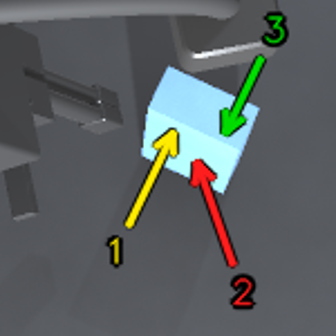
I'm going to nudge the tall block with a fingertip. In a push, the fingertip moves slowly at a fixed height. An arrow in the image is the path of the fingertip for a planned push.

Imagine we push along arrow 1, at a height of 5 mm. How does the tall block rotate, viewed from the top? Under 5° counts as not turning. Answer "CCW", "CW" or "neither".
CW
